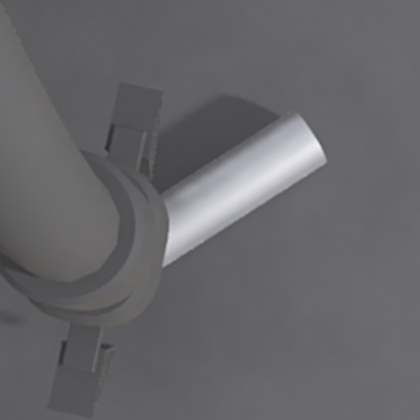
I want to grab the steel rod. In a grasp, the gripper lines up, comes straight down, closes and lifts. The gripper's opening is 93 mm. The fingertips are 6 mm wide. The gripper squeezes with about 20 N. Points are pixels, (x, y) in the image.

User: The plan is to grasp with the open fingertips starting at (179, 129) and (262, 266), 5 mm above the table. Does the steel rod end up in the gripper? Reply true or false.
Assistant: true
